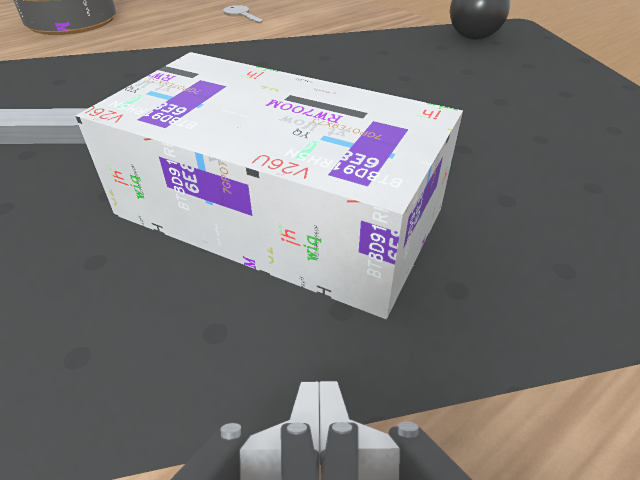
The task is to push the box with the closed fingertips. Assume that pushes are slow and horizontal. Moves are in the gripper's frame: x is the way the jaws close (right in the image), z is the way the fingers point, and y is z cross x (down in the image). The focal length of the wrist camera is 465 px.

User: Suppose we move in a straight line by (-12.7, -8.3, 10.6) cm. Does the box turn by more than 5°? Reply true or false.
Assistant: false
